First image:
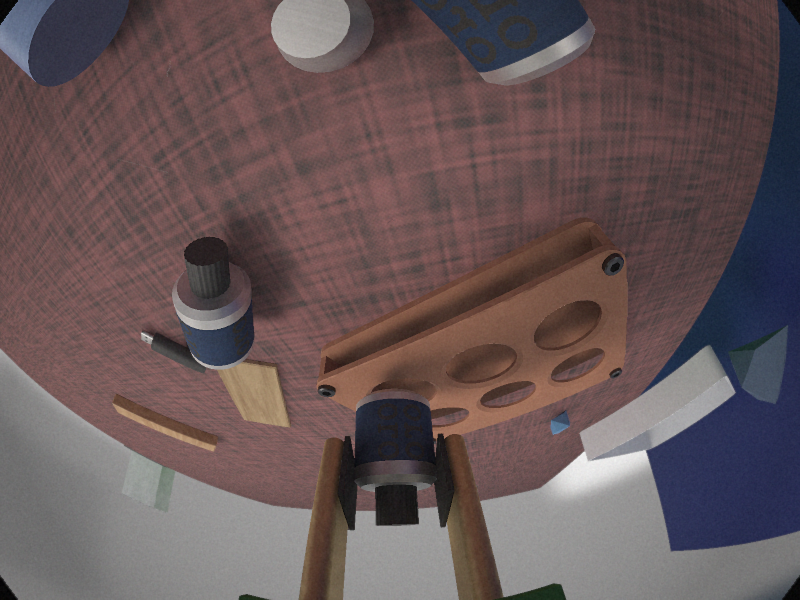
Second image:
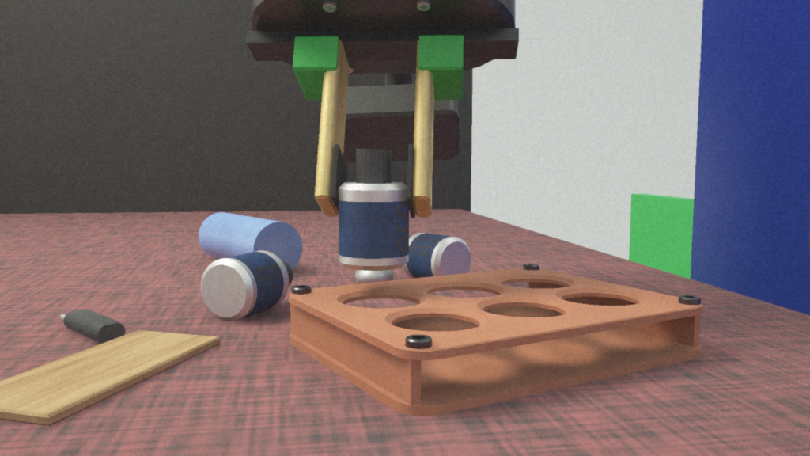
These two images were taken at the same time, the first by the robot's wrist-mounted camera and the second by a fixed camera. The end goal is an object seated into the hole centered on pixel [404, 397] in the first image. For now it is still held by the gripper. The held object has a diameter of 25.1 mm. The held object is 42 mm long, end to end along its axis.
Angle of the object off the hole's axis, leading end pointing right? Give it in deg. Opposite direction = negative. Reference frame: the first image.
0.0

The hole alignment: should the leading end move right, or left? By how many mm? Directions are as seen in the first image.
4.2 mm right

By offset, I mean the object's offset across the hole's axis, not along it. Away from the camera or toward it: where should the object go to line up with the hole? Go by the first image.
Away from it
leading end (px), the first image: x=392, y=402
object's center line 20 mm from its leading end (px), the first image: x=394, y=458
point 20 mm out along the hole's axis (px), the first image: x=406, y=444
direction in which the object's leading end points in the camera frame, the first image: [-0.04, -0.71, 0.70]
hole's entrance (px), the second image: x=381, y=298
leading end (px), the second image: x=373, y=265
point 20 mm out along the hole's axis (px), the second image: x=381, y=240
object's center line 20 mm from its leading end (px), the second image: x=373, y=210
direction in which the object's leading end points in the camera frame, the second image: [0.00, 0.99, 0.10]
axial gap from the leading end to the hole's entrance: 8.9 mm
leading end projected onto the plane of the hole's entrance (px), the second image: x=373, y=290
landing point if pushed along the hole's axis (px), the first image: x=392, y=380

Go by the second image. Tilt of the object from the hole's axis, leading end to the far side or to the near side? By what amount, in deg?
0.1° to the far side

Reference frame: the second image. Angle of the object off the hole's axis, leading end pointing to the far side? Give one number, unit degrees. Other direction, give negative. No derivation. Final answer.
0.1

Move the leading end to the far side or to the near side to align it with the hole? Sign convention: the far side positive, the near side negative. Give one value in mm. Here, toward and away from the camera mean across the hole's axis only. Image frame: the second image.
-14.6

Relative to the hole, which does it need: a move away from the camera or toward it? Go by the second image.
toward
